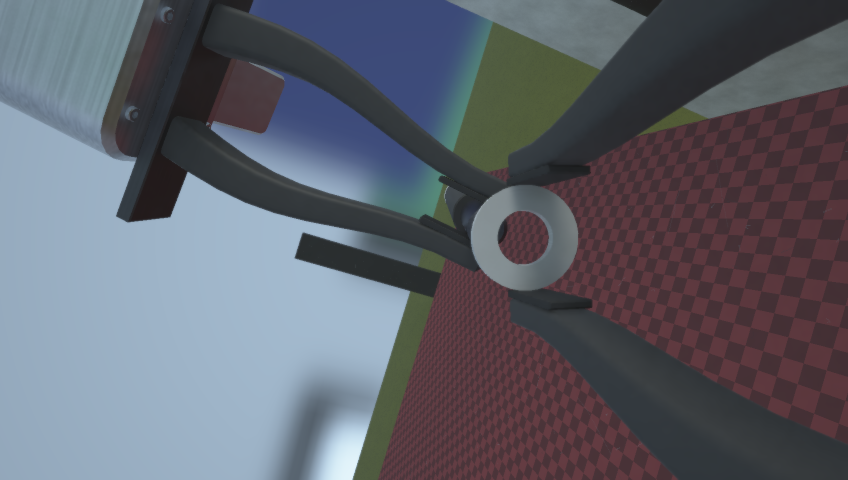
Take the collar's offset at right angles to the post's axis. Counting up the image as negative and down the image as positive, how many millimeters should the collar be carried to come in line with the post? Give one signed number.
-1 mm
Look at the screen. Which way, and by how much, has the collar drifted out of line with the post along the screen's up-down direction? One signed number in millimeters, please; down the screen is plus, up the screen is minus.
+1 mm
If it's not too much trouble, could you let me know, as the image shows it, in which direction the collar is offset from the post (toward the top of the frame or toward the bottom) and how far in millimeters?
Toward the bottom of the frame, 1 mm
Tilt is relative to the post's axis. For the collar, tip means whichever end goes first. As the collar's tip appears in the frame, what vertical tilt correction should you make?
Tip tilted up
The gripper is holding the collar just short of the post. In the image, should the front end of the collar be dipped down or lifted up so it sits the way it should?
up
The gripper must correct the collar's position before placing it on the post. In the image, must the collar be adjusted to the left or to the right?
To the left
